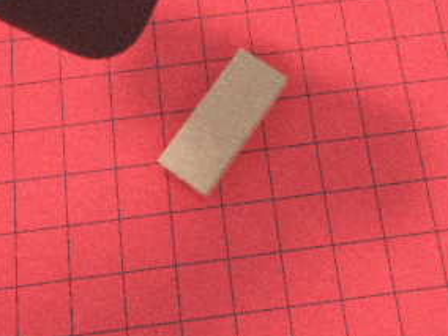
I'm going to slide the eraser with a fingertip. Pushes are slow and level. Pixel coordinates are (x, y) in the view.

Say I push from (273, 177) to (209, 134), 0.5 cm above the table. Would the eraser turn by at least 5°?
Yes.
